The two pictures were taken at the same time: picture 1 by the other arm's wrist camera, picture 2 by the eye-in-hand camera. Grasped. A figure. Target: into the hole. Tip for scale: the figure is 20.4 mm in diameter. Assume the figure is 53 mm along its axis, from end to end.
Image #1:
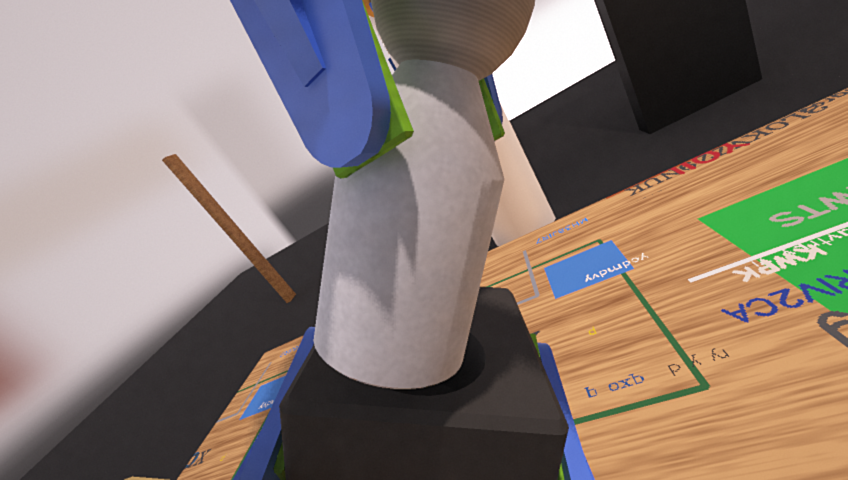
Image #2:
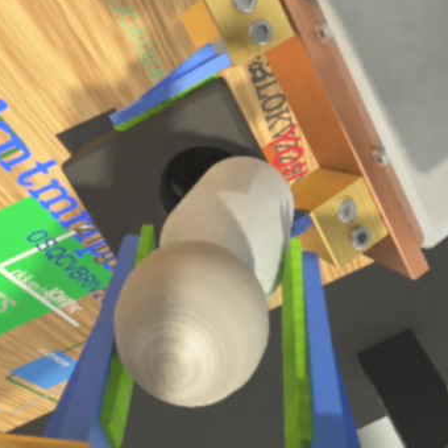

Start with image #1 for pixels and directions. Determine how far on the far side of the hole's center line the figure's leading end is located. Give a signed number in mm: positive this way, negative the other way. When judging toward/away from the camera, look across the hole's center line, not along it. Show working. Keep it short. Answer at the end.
Image #1: leading end at (389, 344), hole at (422, 349)
Image #2: leading end at (244, 203), hole at (205, 190)
Let g be the gap along the axis, d the offset away from image #1's camera, and s the offset to the right in image #1
s ≈ -4.9 mm
In image #1 it looks 0.5 mm out along the axis: 0.82 g + 0.58 d + 0.03 s = 0.5
In image #2 it looks 8.6 mm across the axis (right is positive): -0.75 d - 0.67 s = 8.6
Solving: g = 5.8 mm, d = -7.1 mm
Answer: -7.1

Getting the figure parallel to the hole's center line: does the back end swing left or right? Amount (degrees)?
left, 8 degrees

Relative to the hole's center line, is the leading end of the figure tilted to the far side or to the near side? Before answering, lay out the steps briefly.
If it were straight, the figure would be seen about 55° from end-on
It's seen about 61° from end-on
Its back end leans 61 - 55 = 6° to the far side, so its leading end points to the near side
Answer: near side

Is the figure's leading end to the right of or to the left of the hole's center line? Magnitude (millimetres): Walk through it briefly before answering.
Leading end at (389, 344), hole at (422, 349)
Gap along the axis ≈ 5.8 mm
Pushed straight in, it lands at (388, 378)
Its miss has a component of 31.8 px left
Scale that way ≈ 6.52 px/mm
Offset = 31.8 / 6.52 = 4.9 mm
Answer: left, 4.9 mm

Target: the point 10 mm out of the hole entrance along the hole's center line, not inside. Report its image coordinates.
(425, 294)

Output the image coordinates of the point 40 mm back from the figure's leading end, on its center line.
(446, 32)

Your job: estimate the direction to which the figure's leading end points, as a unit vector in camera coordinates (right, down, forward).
[-0.18, 0.96, 0.21]

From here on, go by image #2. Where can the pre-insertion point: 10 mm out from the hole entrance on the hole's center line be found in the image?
(201, 208)

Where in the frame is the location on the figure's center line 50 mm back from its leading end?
(177, 351)

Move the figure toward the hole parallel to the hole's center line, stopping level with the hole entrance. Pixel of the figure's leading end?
(244, 193)

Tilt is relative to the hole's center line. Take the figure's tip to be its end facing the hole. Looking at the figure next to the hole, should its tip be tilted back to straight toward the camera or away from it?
Its tip should be tilted back toward the camera.

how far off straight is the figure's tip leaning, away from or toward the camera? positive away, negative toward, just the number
+3°
